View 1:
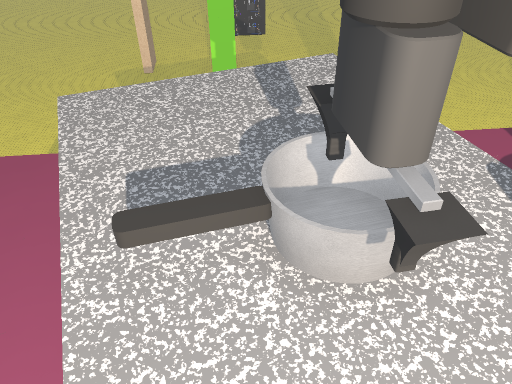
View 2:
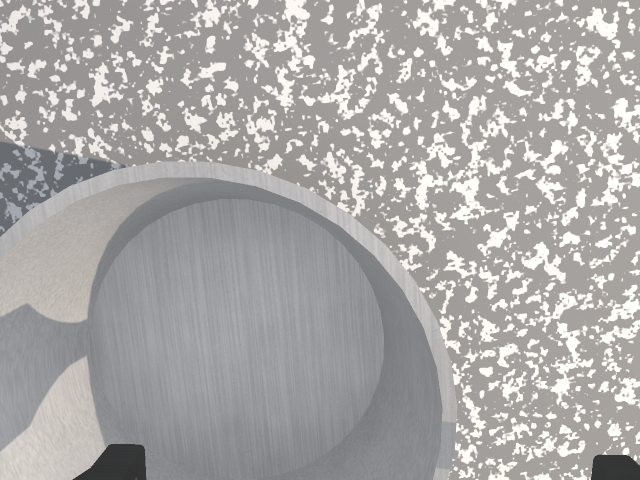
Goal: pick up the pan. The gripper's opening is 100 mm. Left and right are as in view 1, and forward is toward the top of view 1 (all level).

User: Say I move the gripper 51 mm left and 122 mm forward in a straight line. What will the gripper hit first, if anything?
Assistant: Nothing
